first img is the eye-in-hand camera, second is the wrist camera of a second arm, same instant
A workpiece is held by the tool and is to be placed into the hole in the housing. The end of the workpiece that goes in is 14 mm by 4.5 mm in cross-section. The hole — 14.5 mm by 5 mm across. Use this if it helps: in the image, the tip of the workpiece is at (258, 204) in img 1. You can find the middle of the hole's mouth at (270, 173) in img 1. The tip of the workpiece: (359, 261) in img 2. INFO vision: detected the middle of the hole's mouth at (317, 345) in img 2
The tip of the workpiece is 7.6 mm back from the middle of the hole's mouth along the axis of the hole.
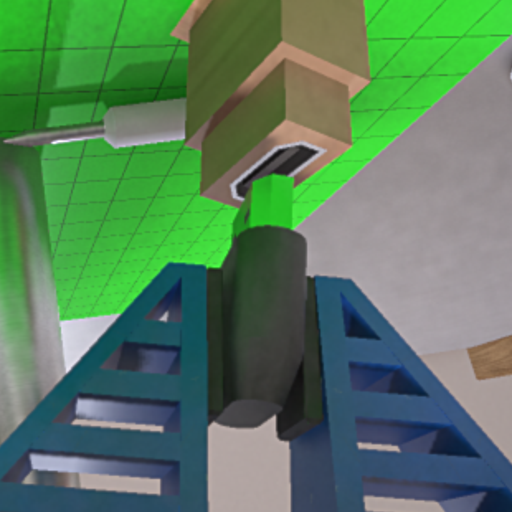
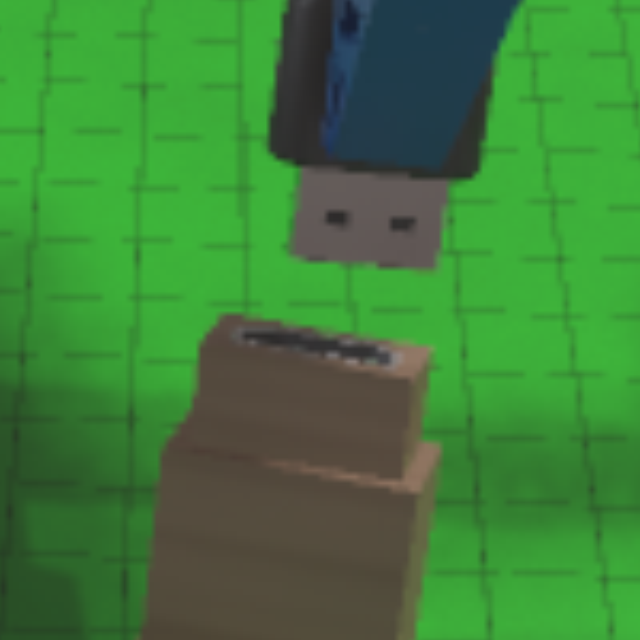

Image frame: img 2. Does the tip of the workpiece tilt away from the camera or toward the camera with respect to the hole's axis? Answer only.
Toward

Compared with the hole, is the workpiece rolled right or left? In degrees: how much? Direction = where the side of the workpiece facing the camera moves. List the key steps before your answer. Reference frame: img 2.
Across its tip, its midline runs from (285, 254) to (432, 267)
Matched to the hole, that would run from (286, 249) to (432, 273)
So it's rolled about 20° right
So: Right, 20°

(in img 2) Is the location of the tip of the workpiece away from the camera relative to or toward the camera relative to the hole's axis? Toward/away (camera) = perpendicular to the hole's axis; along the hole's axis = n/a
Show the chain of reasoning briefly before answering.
Img 2: tip at (359, 261), hole at (317, 345)
Img 1: tip at (258, 204), hole at (270, 173)
Let g be the gap along the axis, d the offset away from img 2's camera, and s the offset to the right in img 2
s ≈ 2.8 mm
In img 2 it looks 8.2 mm out along the axis: 0.96 g + 0.29 d = 8.2
In img 1 it looks -1.5 mm across the axis (right is positive): -0.87 d + 0.5 s = -1.5
Solving: g = 7.5 mm, d = 3.3 mm
So: Away
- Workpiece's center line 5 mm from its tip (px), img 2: (366, 208)
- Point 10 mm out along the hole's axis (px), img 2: (330, 241)
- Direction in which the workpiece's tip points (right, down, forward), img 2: [-0.12, 0.94, 0.33]
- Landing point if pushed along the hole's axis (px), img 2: (348, 338)
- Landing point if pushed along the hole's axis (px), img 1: (258, 156)

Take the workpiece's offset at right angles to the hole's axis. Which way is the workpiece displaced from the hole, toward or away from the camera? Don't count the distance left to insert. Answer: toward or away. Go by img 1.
toward

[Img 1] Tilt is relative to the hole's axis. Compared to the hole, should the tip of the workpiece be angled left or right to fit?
Left.
